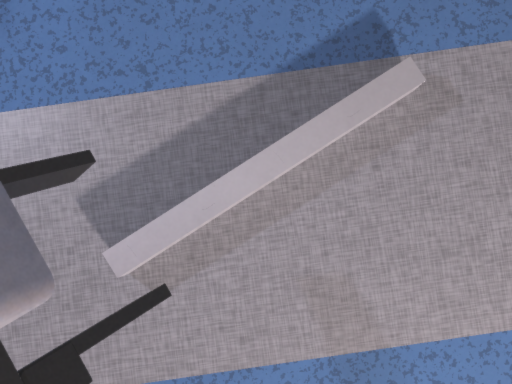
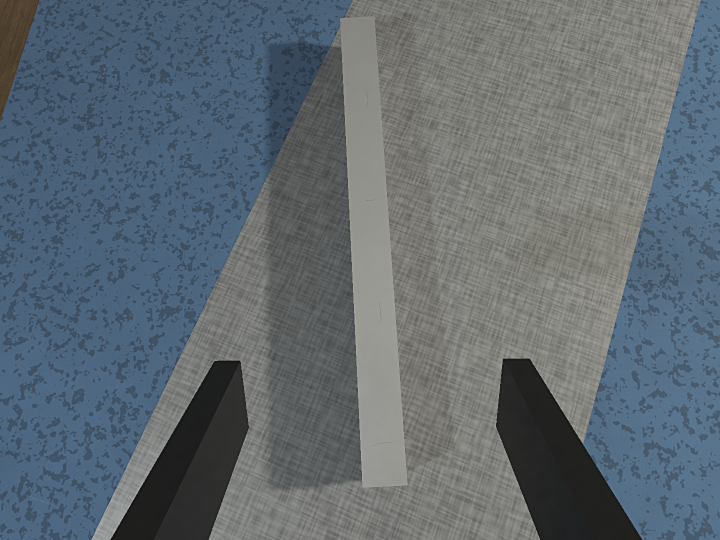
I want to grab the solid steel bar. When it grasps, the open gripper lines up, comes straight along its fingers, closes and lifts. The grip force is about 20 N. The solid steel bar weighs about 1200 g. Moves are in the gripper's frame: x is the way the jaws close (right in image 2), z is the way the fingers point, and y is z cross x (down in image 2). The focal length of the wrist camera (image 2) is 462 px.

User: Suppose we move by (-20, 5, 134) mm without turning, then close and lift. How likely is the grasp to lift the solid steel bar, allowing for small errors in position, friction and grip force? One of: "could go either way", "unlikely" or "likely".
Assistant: likely

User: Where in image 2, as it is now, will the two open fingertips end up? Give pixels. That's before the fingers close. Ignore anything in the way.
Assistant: (271, 253) and (394, 251)

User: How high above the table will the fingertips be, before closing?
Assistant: 13 mm
